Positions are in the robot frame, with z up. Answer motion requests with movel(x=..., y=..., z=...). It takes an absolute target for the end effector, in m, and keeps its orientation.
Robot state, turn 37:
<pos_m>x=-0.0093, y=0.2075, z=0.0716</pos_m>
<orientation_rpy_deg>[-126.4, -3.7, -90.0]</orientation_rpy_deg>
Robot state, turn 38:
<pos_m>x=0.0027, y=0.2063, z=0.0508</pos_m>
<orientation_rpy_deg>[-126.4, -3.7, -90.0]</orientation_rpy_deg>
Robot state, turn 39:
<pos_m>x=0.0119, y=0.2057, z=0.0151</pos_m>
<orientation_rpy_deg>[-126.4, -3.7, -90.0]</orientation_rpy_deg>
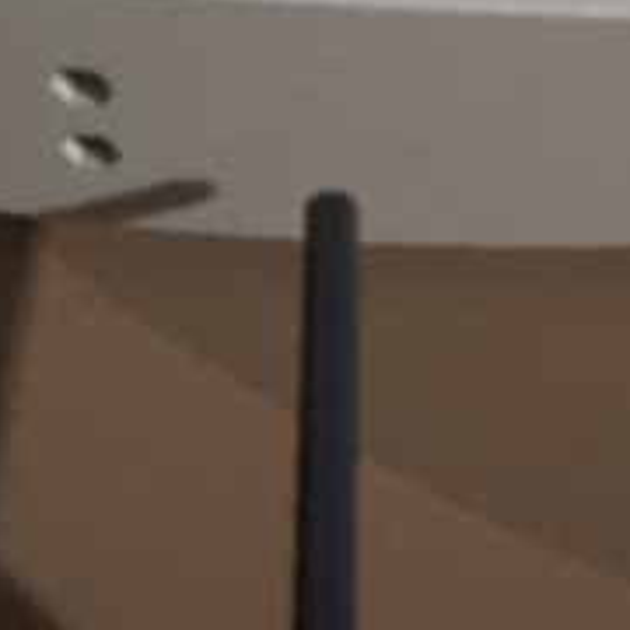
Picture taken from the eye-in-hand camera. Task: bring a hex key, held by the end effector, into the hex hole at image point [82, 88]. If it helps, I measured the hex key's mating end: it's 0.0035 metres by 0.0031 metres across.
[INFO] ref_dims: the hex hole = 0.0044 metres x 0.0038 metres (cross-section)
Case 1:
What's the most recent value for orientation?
[-126.4, -3.7, -90.0]
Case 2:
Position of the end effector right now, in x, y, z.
x=0.0119, y=0.2057, z=0.0151
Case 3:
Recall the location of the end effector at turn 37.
x=-0.0093, y=0.2075, z=0.0716
